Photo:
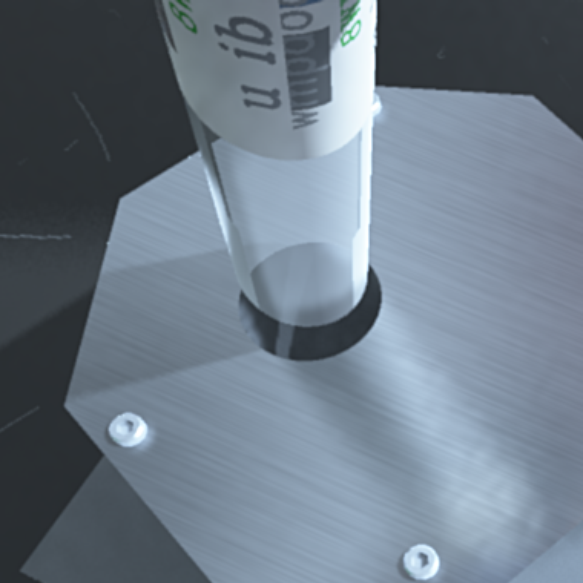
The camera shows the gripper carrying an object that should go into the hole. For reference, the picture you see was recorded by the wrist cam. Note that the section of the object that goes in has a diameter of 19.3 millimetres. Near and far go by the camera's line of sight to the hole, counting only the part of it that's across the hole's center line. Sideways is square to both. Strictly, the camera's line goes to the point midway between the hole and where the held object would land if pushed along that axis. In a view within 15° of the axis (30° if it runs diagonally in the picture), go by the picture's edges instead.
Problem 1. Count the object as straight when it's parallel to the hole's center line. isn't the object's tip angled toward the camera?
no
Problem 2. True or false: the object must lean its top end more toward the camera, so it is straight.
False
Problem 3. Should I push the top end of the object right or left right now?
Left
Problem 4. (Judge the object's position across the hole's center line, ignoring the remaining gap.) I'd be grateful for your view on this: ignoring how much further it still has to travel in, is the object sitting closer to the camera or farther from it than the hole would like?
farther
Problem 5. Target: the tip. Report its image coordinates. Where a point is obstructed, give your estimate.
(302, 268)
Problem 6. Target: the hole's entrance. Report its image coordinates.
(310, 300)
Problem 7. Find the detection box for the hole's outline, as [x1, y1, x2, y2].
[238, 242, 381, 361]
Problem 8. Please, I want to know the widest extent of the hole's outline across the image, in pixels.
145
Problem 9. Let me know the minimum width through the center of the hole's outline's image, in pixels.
117
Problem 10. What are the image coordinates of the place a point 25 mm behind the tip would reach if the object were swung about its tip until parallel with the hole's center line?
(240, 137)
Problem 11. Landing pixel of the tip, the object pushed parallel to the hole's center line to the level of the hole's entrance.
(312, 291)
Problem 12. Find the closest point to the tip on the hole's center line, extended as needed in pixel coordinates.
(300, 278)
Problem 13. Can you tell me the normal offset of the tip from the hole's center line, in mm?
1.8
